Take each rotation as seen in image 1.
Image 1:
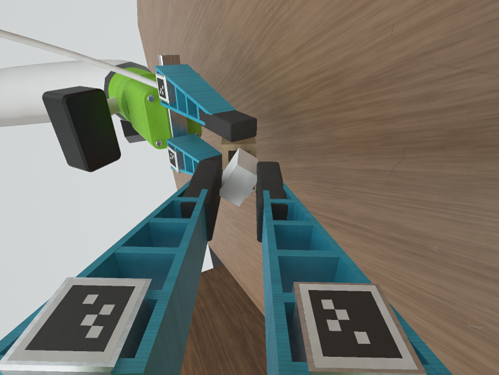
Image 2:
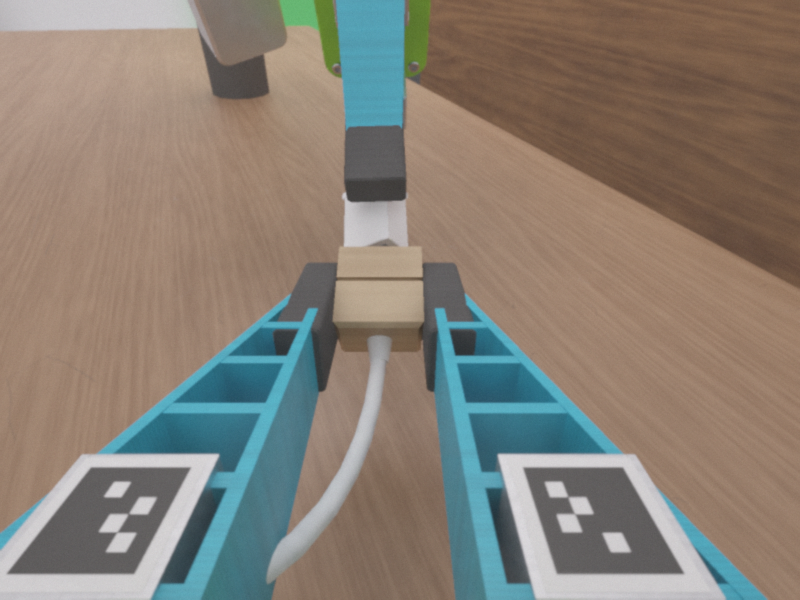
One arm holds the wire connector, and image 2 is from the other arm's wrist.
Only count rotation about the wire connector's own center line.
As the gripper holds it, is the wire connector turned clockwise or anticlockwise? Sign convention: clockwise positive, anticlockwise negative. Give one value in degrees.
32
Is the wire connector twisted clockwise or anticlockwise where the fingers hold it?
Clockwise
